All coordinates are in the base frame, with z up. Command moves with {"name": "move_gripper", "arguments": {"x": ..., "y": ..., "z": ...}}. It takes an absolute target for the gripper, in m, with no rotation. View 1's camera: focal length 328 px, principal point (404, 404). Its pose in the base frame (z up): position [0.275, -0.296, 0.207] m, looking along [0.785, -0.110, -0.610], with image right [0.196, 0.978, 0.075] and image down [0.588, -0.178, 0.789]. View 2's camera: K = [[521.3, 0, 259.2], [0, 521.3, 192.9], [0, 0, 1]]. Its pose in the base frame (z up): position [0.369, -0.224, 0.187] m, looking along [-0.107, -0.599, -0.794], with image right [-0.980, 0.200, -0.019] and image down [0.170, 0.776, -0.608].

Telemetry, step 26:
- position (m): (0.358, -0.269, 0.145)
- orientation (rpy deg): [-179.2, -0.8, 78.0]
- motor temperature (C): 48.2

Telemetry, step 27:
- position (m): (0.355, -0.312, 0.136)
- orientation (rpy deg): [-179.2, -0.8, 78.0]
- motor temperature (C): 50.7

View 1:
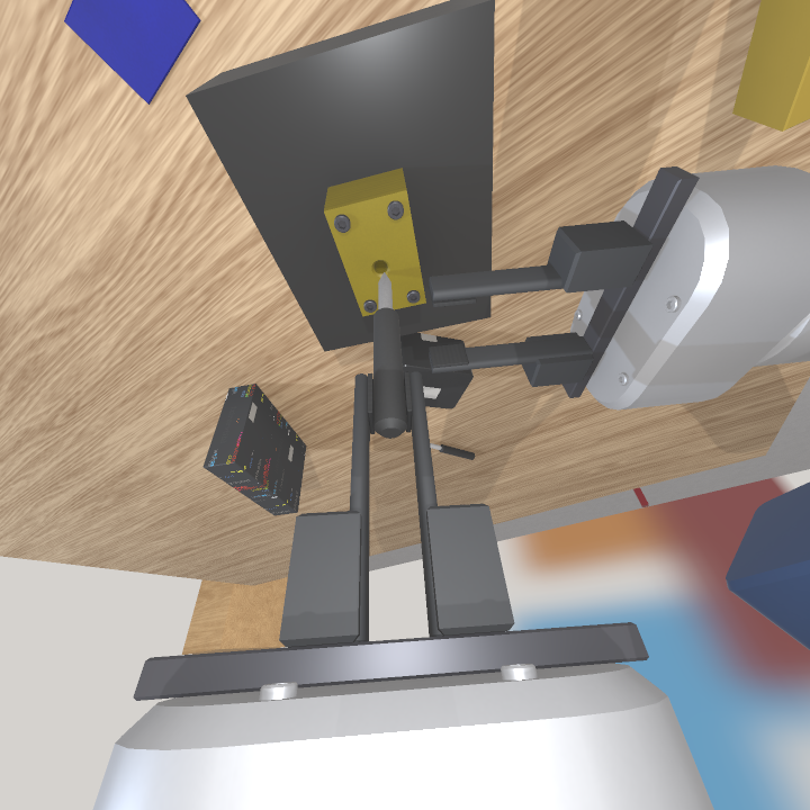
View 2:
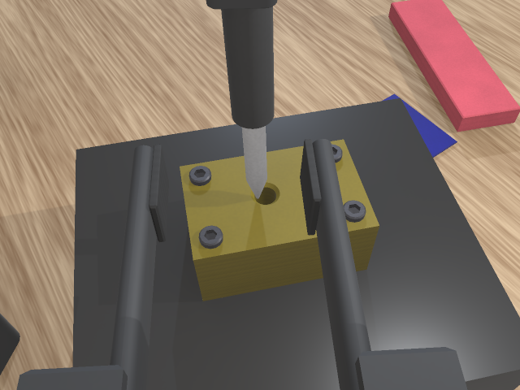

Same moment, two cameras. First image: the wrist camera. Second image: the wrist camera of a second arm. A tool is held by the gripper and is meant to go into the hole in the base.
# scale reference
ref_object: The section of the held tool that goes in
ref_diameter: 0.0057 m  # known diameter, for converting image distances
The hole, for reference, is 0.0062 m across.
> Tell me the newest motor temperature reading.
50.7 C
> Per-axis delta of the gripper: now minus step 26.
(-0.003, -0.043, -0.009)
